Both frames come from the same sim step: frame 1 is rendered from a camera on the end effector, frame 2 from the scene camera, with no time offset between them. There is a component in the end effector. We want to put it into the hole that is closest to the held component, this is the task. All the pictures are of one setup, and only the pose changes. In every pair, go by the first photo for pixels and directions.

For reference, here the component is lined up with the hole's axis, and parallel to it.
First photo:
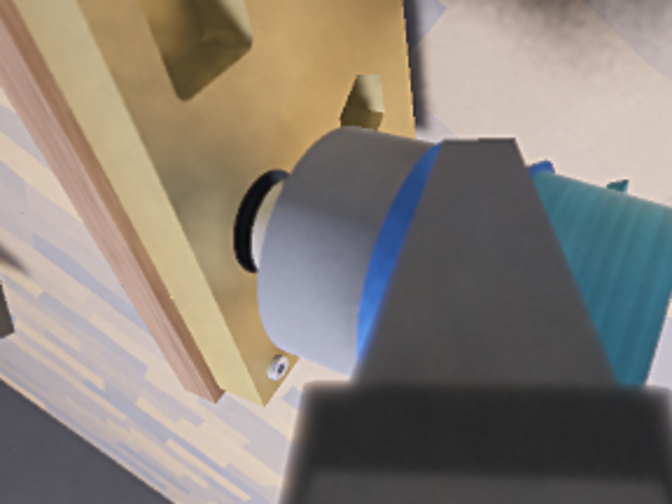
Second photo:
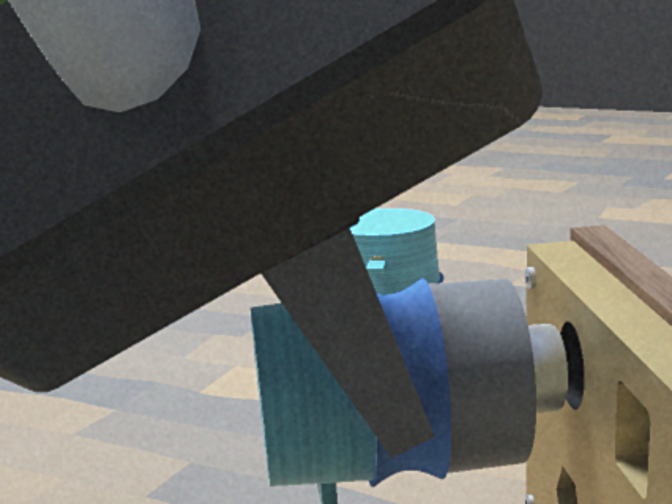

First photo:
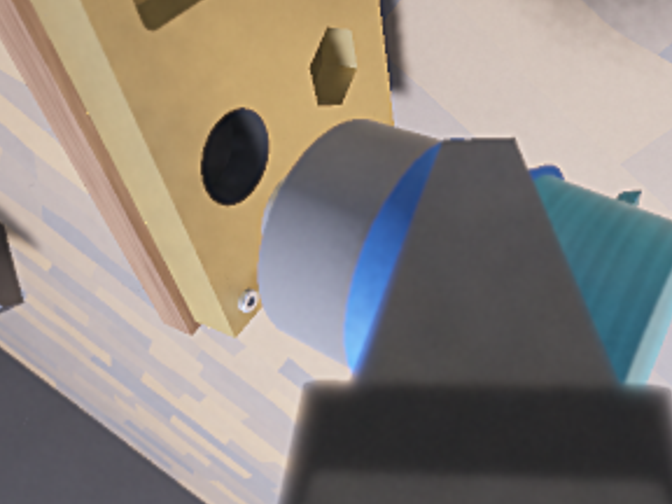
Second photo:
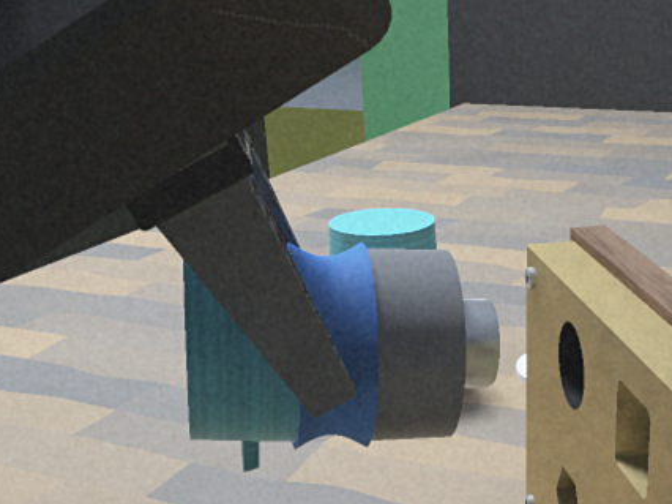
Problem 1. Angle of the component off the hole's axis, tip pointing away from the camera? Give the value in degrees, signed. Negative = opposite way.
3

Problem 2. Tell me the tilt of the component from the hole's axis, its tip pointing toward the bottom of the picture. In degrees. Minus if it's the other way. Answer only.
-3

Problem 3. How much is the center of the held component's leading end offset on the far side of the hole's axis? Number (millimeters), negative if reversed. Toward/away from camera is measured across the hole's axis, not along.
-1

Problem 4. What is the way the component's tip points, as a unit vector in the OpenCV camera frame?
[-0.83, -0.33, 0.45]

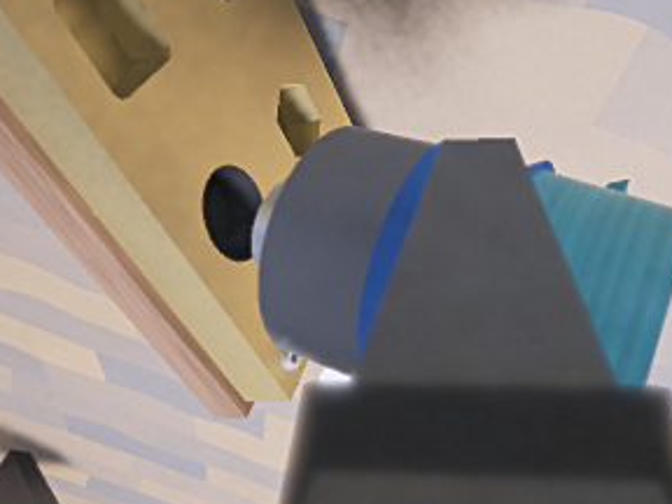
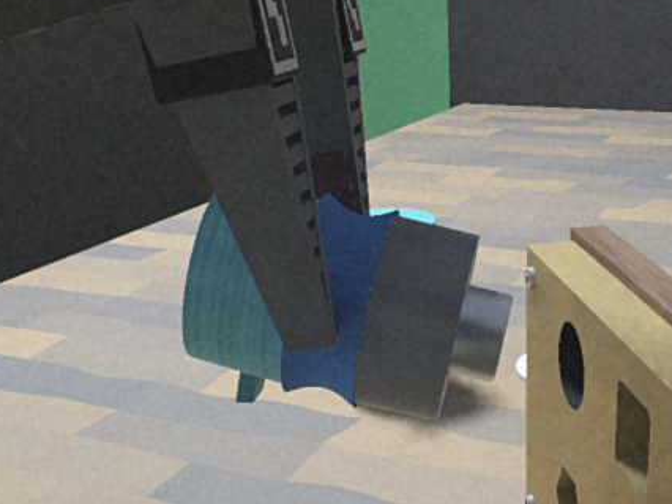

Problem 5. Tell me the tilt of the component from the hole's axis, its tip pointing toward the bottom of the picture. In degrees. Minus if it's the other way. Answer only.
-22

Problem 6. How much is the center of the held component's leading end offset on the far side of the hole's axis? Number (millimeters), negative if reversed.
-6

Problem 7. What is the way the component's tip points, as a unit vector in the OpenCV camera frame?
[-0.89, -0.26, 0.38]
